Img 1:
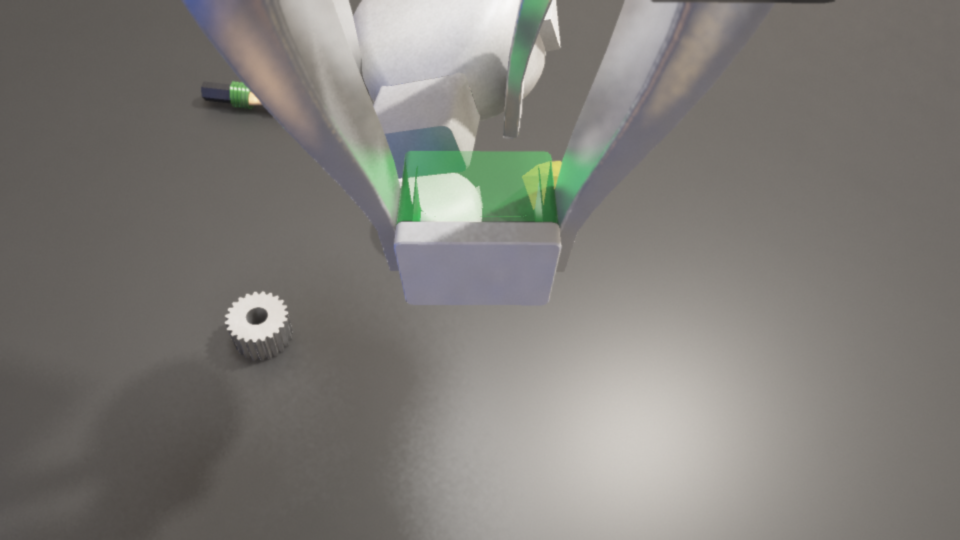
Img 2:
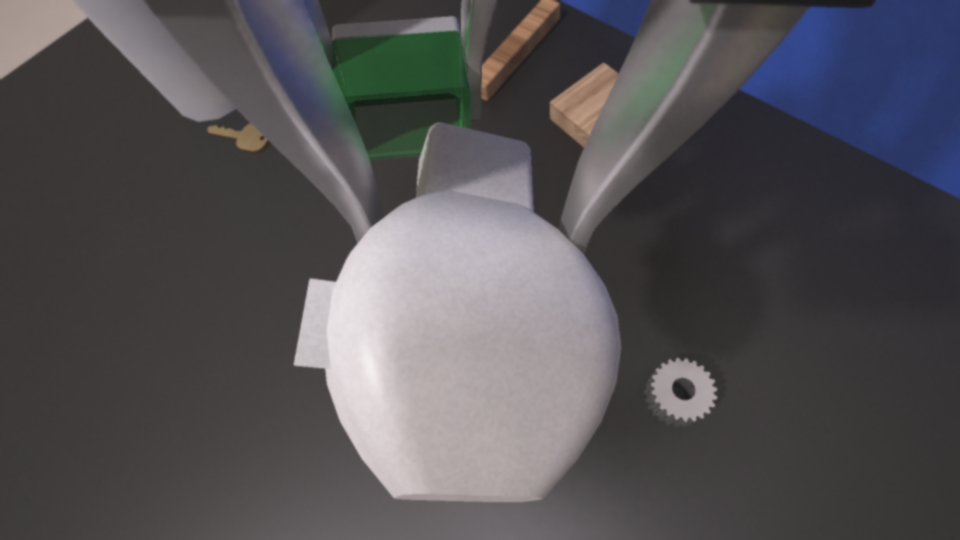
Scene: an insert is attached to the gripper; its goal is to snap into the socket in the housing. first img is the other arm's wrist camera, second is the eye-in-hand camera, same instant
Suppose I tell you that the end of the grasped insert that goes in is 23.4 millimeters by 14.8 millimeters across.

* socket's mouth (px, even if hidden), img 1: [477, 188]
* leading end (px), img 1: [414, 154]
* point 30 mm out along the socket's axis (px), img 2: [416, 234]
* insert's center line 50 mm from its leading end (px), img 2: [470, 362]

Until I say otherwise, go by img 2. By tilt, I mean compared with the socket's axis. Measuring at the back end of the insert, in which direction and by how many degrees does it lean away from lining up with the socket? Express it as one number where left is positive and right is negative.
+8°

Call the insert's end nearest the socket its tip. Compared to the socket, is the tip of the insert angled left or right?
Right.
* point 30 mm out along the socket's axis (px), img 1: [478, 103]
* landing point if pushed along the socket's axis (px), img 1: [411, 185]

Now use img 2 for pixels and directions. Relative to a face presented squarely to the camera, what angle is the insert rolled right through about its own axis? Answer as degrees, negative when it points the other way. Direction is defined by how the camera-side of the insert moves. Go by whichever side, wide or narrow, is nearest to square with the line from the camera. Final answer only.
17
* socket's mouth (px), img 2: [406, 127]

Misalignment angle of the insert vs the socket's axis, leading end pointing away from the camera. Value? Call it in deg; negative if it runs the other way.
1
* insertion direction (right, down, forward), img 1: [0.00, 0.82, -0.57]

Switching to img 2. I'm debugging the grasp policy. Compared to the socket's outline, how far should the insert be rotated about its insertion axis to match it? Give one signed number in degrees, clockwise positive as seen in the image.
-17°

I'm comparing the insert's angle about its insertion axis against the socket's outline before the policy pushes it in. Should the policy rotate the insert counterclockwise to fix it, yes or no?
Yes.
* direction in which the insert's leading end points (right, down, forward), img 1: [-0.14, 0.82, -0.55]
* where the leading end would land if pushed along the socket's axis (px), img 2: [468, 119]
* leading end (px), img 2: [473, 152]

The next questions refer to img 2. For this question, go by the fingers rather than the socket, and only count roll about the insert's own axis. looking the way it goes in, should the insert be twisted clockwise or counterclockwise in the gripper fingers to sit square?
counterclockwise

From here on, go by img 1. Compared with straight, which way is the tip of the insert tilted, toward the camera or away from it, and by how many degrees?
Away from the camera, 2°

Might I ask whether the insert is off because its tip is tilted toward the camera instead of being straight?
No

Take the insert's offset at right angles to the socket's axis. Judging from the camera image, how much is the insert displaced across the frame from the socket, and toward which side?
14.8 mm toward the left

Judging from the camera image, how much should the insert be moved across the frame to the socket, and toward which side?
14.8 mm toward the right
